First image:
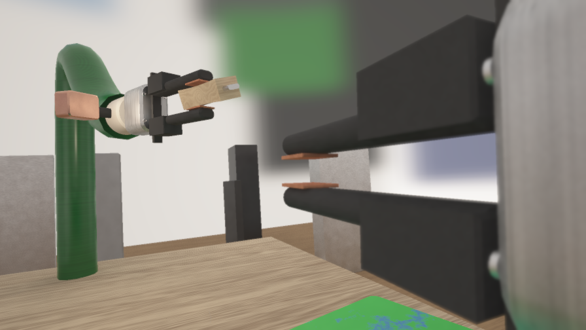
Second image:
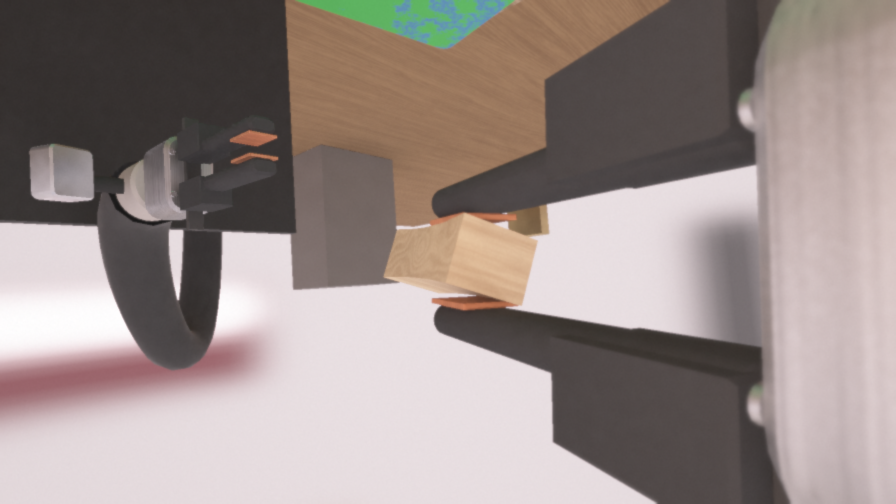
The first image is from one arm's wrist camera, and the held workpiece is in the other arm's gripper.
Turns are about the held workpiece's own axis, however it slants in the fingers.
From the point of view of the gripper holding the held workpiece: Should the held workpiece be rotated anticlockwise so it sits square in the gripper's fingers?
Yes
